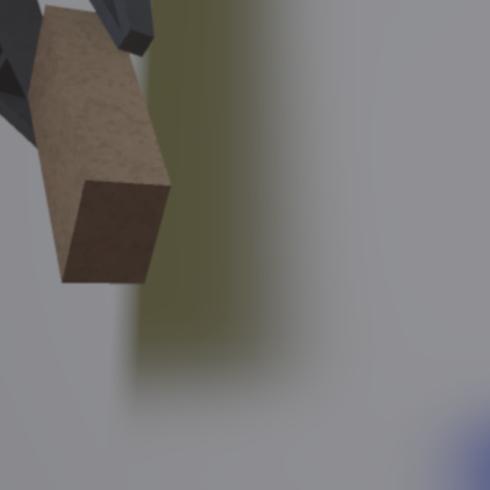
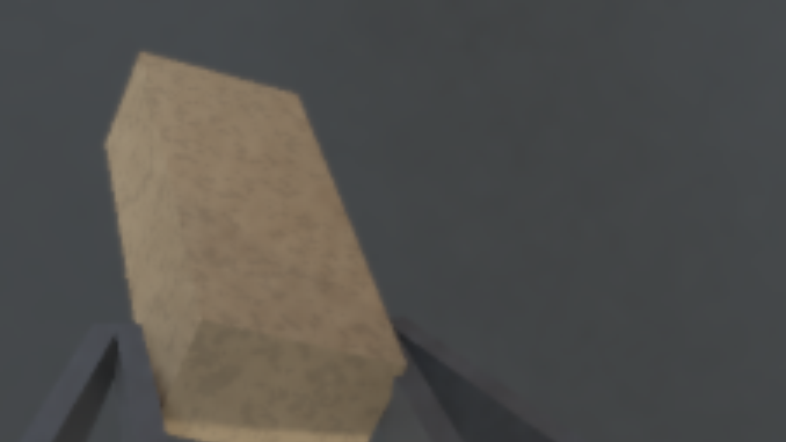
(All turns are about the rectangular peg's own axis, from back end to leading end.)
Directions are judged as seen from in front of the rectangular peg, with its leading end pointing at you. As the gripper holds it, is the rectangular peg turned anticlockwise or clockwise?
Anticlockwise
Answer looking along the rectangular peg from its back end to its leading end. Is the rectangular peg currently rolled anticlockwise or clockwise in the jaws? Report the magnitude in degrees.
Clockwise, 17.0 deg
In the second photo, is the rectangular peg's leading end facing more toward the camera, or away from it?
Away
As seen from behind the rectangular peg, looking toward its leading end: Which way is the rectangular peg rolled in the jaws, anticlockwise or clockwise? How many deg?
Clockwise, 17.0 deg
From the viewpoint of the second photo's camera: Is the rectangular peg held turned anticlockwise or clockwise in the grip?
Clockwise
